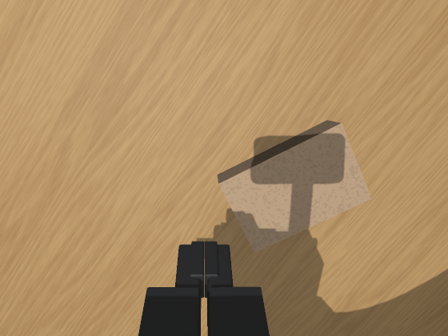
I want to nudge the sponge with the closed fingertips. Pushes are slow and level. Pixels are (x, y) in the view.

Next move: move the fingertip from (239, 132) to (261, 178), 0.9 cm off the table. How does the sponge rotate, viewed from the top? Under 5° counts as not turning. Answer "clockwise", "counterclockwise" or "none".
counterclockwise
